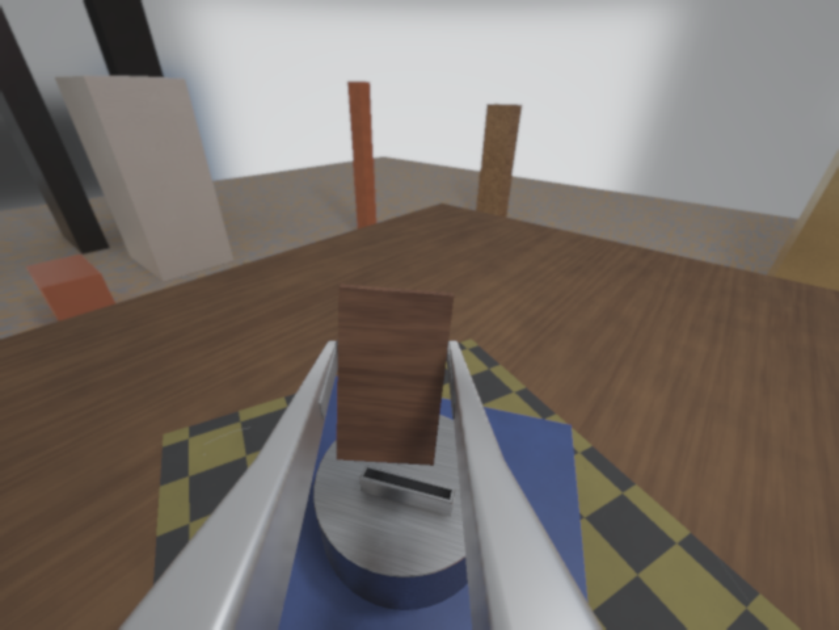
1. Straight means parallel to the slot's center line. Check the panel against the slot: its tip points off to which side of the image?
Left
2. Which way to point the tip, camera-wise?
Away from the camera.
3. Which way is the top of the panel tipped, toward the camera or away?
away
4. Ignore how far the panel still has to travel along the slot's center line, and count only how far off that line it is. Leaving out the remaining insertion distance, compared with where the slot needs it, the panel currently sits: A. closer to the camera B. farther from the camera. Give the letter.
A
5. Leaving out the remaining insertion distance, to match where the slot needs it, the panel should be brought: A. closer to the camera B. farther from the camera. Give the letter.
B
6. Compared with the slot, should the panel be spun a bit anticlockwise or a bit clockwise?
clockwise
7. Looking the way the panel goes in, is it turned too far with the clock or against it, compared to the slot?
Against it
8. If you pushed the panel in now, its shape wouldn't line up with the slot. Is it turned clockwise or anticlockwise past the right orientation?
It's turned anticlockwise past it.
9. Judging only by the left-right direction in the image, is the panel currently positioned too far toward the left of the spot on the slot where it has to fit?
Yes
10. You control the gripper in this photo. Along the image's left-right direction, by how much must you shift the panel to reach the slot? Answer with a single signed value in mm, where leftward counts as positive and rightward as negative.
-9.3 mm
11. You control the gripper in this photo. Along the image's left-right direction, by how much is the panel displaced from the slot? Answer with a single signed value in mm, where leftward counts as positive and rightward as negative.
+9.3 mm
